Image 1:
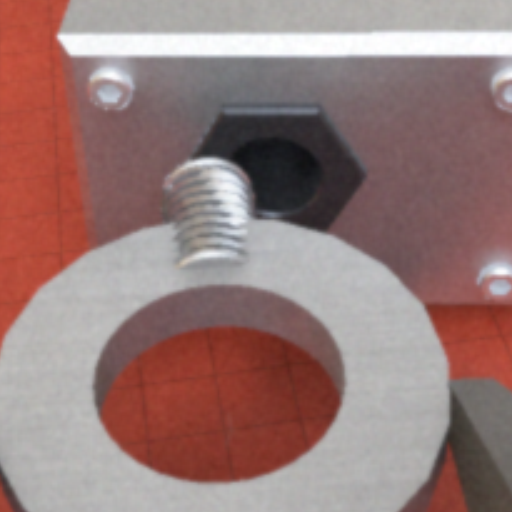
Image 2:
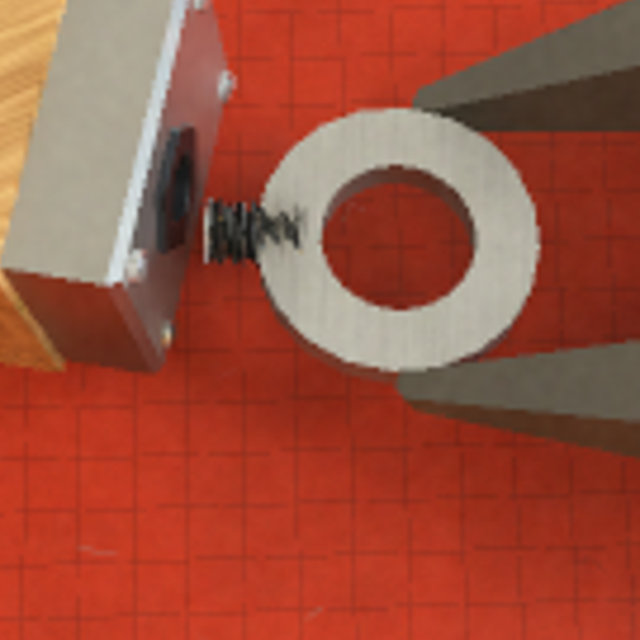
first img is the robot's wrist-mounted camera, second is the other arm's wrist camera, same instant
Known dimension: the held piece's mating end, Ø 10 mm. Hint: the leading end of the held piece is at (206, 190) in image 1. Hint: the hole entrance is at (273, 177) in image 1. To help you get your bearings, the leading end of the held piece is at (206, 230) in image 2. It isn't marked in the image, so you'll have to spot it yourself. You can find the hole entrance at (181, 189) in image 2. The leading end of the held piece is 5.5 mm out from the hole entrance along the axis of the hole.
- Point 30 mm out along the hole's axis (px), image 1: (256, 374)
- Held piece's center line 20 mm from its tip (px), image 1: (216, 332)
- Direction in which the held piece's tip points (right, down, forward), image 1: [-0.06, -0.63, 0.78]
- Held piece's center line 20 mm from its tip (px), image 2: (343, 241)
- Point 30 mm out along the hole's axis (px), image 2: (380, 223)
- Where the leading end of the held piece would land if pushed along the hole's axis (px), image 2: (169, 224)
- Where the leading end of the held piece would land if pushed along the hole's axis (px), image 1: (211, 159)

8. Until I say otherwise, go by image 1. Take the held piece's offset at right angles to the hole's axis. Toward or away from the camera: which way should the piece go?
Away from the camera

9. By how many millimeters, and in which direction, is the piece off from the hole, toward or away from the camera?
1 mm toward the camera

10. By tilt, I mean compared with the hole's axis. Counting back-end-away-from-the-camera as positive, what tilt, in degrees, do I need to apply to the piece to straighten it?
-4 degrees

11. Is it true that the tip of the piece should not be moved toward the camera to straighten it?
Yes

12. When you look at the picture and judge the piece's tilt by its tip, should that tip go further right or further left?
The tip should go further right.

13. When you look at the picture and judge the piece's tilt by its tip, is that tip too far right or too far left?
The tip is too far left.

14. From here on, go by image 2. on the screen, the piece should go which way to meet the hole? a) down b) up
b

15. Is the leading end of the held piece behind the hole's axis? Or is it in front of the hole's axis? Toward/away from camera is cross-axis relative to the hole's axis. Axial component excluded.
In front

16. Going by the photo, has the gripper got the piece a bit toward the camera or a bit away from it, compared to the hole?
A bit toward the camera, 5 mm.
